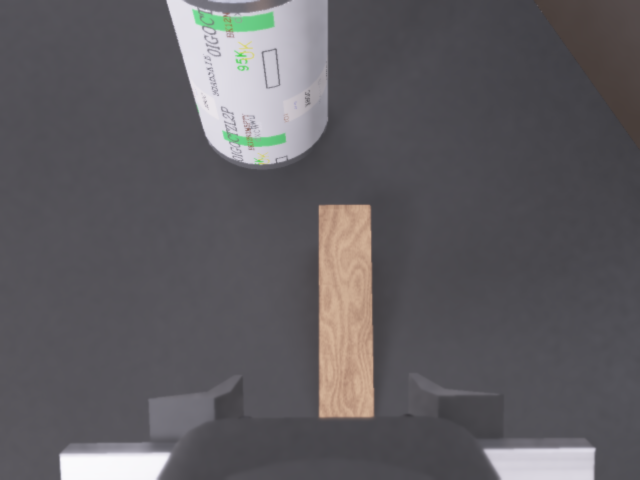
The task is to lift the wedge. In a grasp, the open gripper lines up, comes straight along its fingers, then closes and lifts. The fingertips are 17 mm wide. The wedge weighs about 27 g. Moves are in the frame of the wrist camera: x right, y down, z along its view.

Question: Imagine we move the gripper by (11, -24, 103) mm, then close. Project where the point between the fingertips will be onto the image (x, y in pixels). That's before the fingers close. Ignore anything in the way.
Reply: (347, 288)

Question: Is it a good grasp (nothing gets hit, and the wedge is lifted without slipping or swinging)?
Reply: Yes

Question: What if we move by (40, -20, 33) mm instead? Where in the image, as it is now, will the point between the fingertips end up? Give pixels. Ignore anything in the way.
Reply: (437, 317)

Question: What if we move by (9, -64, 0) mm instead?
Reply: (357, 185)

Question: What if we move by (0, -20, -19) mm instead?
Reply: (326, 343)

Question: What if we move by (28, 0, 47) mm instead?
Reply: (397, 365)

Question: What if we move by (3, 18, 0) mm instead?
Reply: (335, 461)

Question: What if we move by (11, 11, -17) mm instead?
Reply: (367, 461)

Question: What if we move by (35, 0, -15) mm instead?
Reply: (455, 416)

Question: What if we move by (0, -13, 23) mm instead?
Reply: (325, 343)
